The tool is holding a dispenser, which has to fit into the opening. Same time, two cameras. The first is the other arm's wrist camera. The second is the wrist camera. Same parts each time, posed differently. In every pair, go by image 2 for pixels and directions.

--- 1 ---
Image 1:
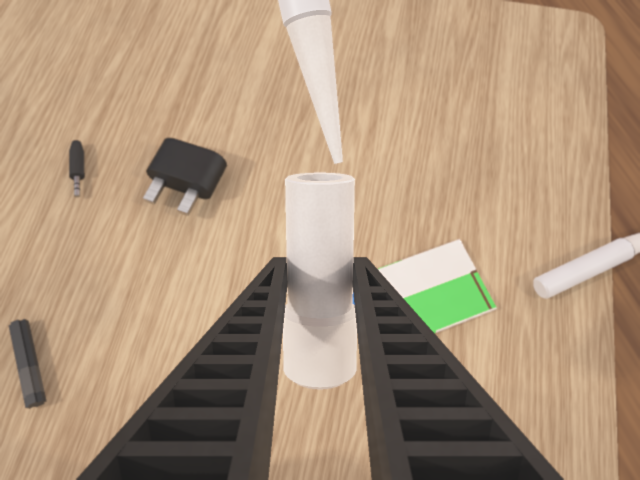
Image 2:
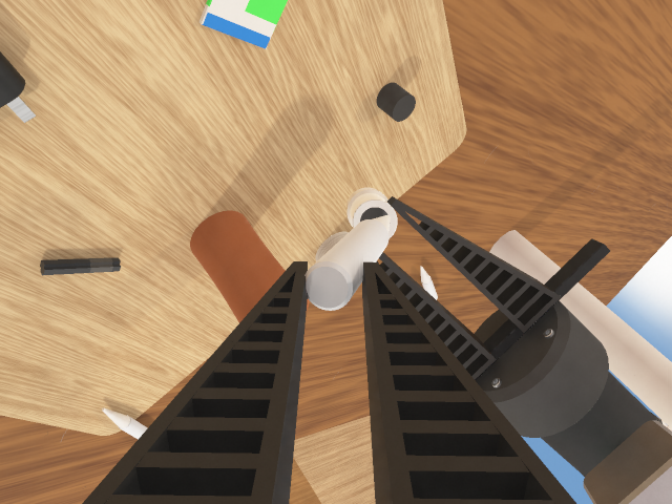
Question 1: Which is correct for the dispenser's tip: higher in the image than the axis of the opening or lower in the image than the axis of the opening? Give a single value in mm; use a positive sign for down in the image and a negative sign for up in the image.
-2.2

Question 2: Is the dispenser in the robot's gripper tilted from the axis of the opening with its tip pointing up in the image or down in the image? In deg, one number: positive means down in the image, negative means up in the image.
-4
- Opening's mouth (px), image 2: (374, 222)
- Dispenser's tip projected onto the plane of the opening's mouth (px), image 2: (386, 216)

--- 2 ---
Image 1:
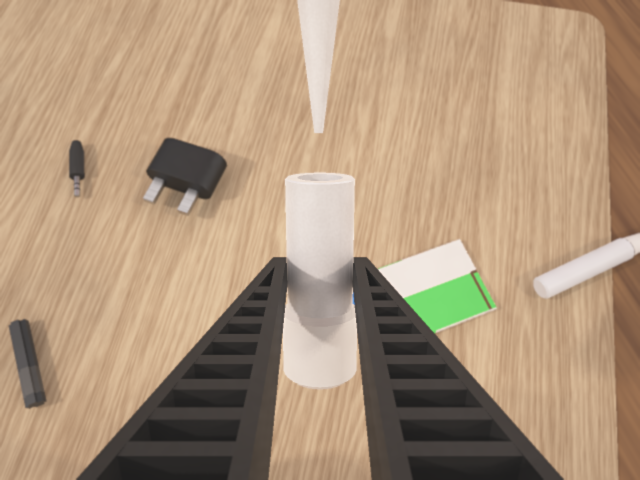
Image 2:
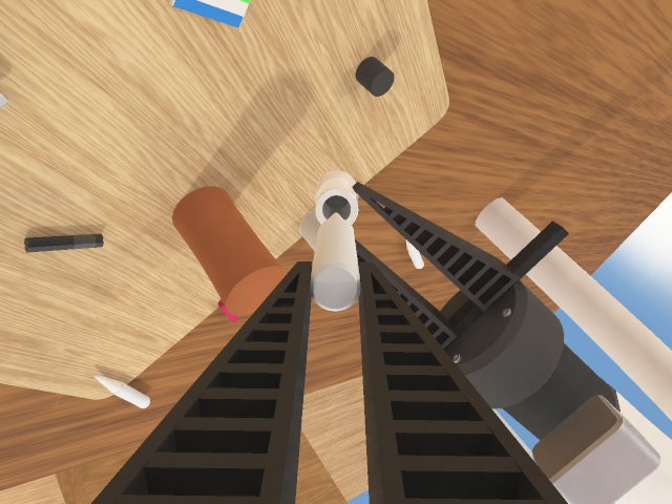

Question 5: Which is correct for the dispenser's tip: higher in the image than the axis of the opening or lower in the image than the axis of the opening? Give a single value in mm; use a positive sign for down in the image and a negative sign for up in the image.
0.3

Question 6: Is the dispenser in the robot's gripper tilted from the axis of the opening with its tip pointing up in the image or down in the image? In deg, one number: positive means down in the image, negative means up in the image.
0
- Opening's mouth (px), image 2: (336, 209)
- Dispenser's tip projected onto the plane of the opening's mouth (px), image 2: (336, 210)
